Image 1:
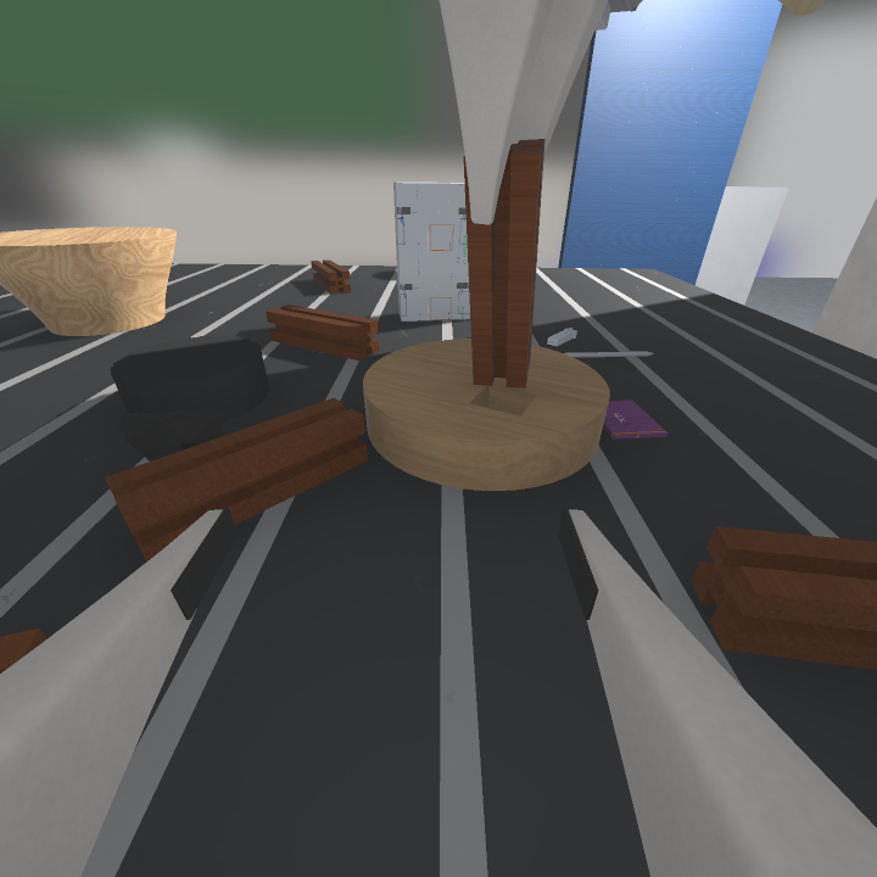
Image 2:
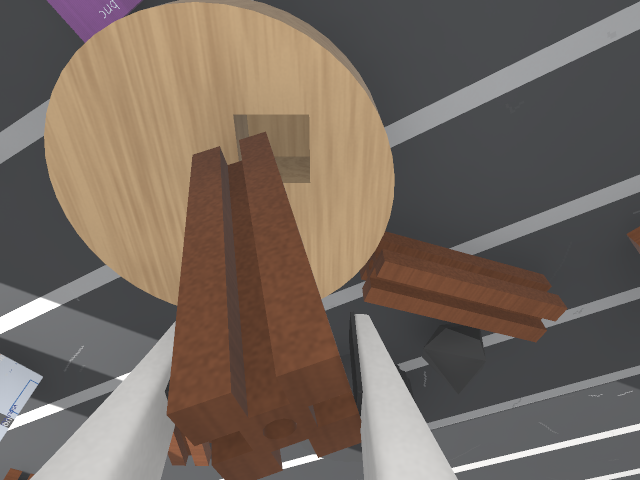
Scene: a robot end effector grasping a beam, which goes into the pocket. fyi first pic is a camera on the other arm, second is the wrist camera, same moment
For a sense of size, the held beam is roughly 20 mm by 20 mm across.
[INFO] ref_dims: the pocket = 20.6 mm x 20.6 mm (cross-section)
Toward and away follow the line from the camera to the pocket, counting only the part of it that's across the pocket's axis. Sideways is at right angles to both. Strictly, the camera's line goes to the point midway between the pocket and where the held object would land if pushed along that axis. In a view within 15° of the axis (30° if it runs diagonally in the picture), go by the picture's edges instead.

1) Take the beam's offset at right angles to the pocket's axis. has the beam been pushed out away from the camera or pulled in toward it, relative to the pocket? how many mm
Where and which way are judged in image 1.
pushed out away from the camera, 9.1 mm

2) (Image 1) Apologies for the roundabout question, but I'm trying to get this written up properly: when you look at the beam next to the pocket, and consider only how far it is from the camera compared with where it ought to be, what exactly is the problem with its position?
It's too far from the camera

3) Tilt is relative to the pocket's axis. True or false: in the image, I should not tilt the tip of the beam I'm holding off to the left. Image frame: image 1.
False

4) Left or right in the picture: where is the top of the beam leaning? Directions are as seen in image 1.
Left

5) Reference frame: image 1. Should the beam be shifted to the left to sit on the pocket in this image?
No

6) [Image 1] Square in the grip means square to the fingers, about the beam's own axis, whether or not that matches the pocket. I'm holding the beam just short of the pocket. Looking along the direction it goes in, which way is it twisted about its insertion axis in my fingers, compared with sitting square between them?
Counterclockwise

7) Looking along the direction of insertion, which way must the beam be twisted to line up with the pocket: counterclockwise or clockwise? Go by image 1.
clockwise

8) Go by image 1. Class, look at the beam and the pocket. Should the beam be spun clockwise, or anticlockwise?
clockwise

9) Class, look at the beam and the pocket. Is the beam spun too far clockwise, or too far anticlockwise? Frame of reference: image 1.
anticlockwise

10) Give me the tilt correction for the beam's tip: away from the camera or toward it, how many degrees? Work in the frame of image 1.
Toward the camera, 12°
